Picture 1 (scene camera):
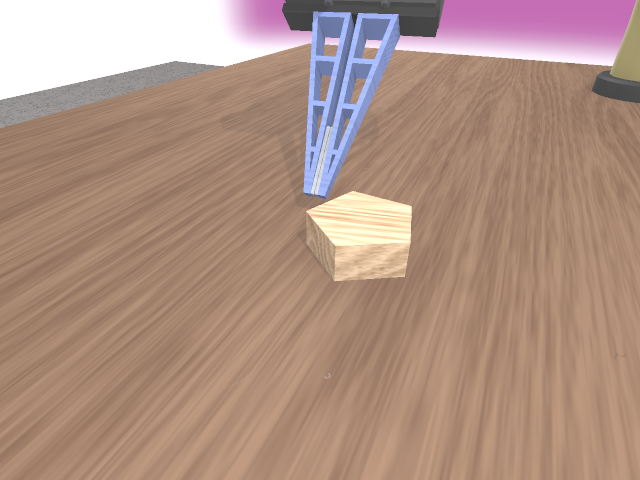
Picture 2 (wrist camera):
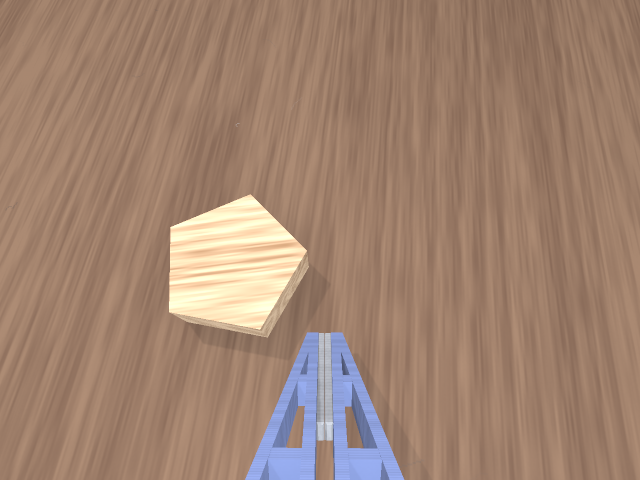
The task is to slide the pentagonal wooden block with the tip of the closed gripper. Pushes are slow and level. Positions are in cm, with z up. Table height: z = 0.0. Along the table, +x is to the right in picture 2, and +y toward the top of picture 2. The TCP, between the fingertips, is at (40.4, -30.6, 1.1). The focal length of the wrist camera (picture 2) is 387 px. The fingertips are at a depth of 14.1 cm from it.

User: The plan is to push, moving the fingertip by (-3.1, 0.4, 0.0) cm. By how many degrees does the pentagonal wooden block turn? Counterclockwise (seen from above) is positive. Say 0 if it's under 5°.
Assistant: -23

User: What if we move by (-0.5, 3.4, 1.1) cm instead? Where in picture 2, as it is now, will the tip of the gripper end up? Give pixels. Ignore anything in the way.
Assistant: (312, 241)
